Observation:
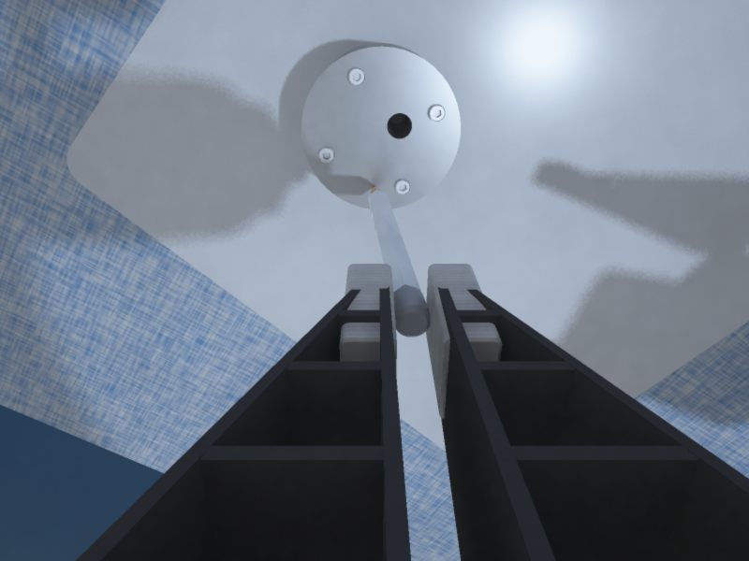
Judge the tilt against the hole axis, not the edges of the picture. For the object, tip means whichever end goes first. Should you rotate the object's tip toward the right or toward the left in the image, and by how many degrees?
Toward the right, 4°
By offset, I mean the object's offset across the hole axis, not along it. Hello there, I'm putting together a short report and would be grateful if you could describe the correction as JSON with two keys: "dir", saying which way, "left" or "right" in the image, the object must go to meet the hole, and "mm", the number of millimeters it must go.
{"dir": "right", "mm": 9.3}
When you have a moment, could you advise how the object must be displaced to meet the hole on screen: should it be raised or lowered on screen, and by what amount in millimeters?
Raised, 22.5 mm
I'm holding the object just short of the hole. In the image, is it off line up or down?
down
